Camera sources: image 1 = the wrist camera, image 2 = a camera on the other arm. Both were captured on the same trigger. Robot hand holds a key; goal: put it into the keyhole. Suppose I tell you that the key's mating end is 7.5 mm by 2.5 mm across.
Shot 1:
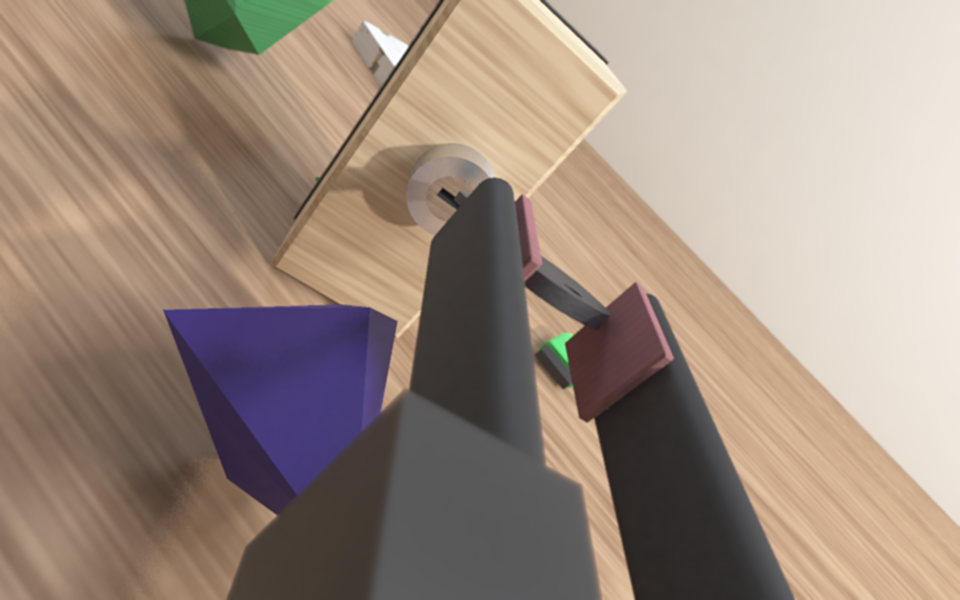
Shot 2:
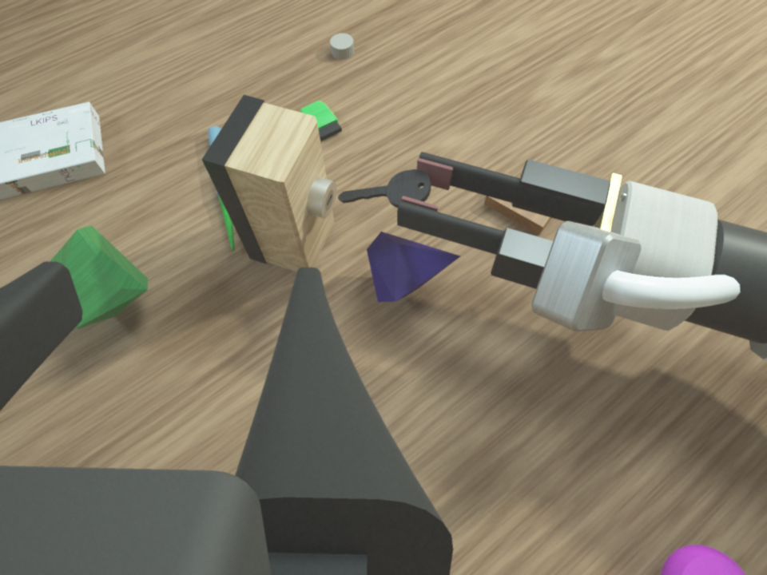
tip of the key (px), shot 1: (462, 197)
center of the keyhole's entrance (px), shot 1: (451, 199)
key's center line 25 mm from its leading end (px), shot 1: (504, 237)
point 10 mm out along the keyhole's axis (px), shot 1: (449, 216)
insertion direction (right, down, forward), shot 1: [0.00, -0.58, 0.81]
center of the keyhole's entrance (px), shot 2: (329, 200)
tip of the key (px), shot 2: (338, 198)
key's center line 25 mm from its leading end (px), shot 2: (377, 192)
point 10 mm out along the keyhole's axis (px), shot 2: (344, 204)
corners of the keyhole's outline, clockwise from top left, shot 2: (331, 193), (332, 196), (327, 206), (326, 203)
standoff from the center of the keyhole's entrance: 7 mm
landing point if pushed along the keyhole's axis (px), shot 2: (328, 195)
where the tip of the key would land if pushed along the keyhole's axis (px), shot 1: (463, 186)
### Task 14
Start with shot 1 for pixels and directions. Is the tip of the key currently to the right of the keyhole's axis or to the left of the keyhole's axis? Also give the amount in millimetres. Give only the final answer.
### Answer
right, 3 mm
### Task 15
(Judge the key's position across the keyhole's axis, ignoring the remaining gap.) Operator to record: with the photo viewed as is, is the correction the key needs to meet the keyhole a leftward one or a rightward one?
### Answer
Leftward
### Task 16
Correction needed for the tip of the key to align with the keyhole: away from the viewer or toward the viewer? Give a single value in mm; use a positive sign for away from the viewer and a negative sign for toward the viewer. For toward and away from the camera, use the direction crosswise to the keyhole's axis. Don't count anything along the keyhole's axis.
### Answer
4
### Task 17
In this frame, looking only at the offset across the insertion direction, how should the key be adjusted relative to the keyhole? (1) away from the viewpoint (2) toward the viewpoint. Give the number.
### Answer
1
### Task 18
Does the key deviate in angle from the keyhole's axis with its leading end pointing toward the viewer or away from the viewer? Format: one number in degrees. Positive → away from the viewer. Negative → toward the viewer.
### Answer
6
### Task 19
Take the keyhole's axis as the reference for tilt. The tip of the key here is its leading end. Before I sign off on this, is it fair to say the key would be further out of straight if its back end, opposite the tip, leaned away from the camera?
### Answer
No
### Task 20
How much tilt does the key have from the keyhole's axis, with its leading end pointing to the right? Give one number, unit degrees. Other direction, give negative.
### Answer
-22
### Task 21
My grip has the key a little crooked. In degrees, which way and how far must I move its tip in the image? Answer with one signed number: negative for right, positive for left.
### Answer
-22°
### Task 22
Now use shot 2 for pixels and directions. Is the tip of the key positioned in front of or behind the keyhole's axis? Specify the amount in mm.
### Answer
in front, 4 mm
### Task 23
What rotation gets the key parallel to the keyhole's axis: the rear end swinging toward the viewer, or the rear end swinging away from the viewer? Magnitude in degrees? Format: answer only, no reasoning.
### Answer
away, 6°
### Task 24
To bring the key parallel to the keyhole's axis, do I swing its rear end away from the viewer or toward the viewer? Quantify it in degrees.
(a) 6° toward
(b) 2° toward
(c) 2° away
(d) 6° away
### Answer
d
